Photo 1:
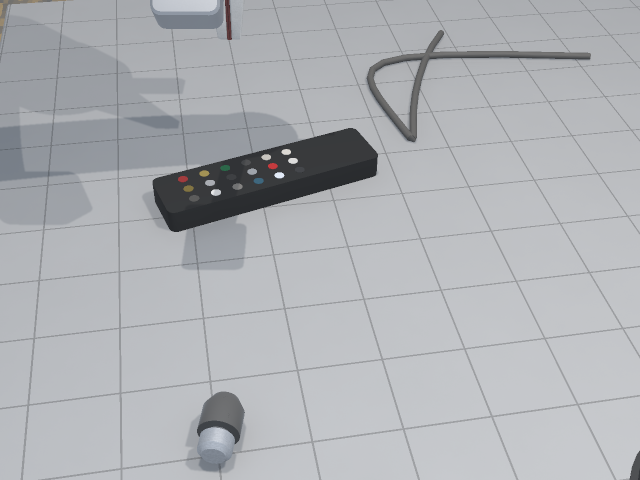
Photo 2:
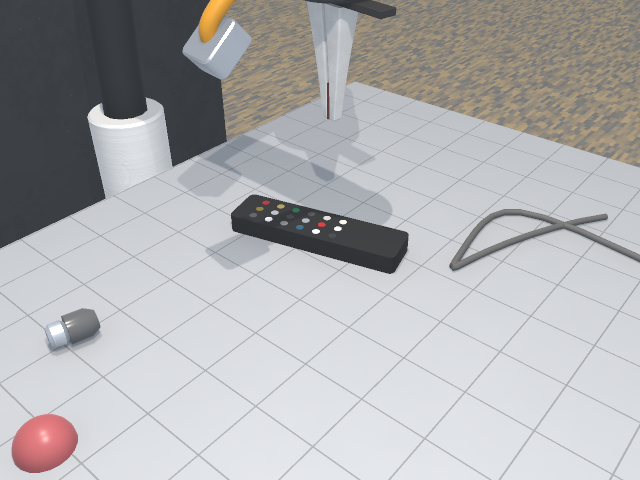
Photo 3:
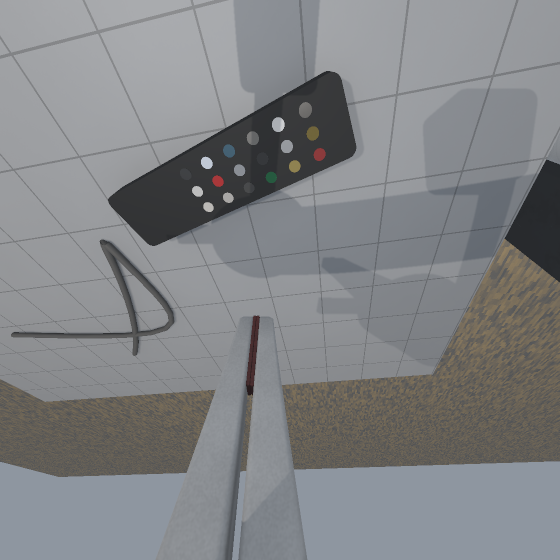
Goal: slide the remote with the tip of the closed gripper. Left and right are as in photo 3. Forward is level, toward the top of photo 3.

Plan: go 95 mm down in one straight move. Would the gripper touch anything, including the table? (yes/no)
no
